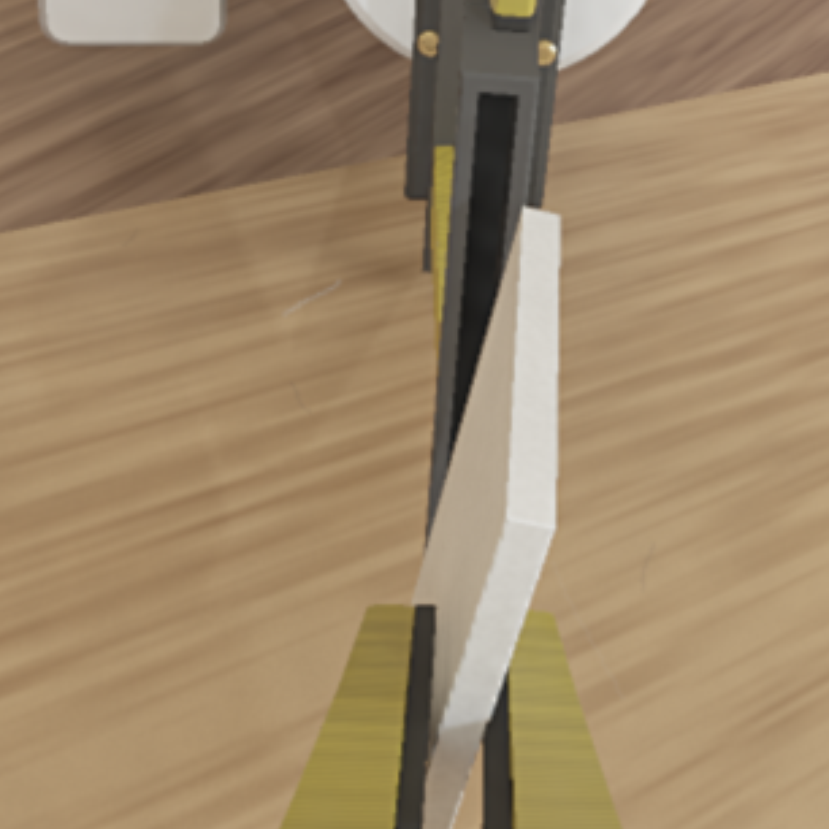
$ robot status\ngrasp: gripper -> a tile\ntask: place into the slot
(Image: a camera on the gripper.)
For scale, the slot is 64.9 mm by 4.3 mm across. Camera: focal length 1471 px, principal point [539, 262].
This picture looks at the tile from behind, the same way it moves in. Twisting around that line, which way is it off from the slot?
Clockwise.

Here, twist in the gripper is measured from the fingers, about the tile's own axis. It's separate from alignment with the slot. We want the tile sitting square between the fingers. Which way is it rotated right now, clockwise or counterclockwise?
Right now it's rotated clockwise, by 10°.

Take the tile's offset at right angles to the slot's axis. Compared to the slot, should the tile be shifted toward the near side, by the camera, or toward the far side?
Toward the near side, 7 mm.

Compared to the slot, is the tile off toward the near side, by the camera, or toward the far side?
Toward the far side, 7 mm.

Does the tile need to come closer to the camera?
Yes.

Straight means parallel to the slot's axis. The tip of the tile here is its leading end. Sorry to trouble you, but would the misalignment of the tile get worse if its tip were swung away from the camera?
No

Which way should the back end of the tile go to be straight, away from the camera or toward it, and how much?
Toward the camera, 2 degrees.

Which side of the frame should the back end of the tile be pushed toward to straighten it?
Right
